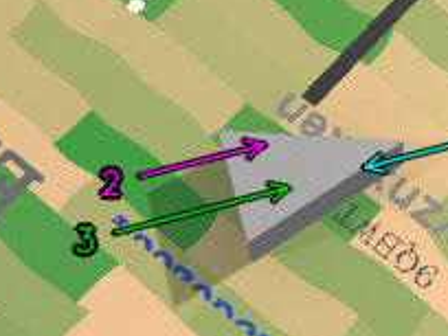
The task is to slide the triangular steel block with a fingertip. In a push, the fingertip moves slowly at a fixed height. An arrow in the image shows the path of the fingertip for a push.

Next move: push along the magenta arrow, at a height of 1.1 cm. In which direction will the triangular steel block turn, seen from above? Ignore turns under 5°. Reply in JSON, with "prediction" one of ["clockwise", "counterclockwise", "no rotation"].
{"prediction": "clockwise"}
